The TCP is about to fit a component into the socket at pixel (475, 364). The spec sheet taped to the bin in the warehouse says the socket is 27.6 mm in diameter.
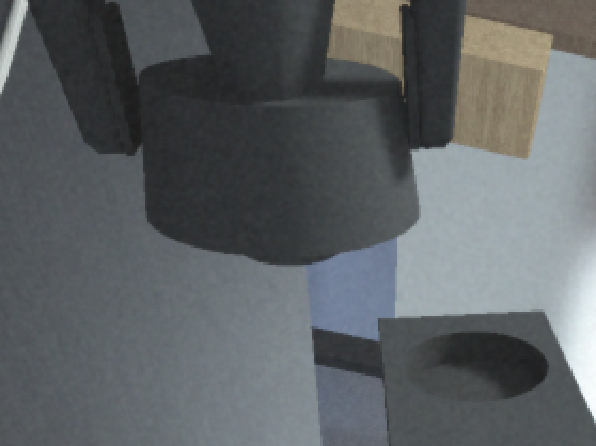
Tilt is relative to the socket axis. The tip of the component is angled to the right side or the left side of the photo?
It is angled to the left side.
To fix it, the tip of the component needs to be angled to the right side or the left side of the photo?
It needs to be angled to the right side.
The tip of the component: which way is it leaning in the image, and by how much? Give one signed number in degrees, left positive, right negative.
2°
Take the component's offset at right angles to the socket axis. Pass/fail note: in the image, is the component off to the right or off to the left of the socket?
Off to the left
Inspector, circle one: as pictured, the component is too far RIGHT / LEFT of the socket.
Left
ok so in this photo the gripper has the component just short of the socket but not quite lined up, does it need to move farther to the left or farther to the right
farther to the right
